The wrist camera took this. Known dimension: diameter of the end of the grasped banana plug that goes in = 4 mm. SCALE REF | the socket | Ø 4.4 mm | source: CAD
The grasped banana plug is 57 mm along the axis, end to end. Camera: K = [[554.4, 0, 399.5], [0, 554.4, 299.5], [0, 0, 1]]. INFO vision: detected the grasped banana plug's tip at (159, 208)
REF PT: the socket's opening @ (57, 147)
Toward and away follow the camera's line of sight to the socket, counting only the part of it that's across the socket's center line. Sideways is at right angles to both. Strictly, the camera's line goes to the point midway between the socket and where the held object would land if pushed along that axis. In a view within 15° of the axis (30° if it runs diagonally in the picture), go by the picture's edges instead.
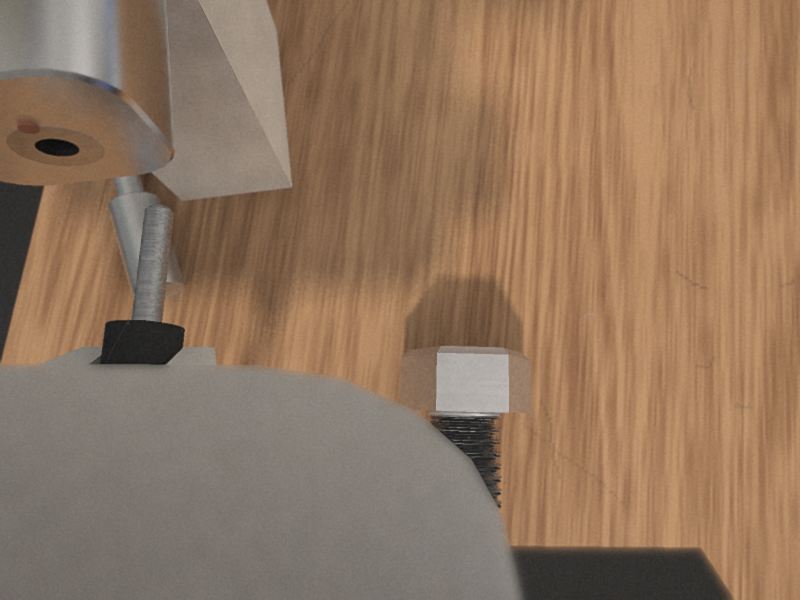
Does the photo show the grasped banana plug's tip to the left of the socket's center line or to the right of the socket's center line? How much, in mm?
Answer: right, 11.5 mm
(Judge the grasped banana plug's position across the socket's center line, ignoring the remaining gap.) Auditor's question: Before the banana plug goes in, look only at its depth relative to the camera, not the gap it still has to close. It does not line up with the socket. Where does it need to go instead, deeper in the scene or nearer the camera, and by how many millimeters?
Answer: Nearer the camera, 16.6 mm
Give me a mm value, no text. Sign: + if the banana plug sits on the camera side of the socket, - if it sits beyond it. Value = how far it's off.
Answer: -16.6
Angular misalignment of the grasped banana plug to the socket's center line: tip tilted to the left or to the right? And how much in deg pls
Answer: right, 8°
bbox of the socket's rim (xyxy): [34, 138, 79, 156]
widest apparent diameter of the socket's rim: 45 px
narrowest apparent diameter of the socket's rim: 17 px
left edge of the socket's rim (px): (34, 145)
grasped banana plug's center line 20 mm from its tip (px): (144, 340)
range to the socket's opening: 7.6 cm
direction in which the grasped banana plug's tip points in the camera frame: [0.01, -0.97, 0.23]
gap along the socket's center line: 0.4 mm
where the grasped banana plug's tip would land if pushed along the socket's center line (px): (159, 206)
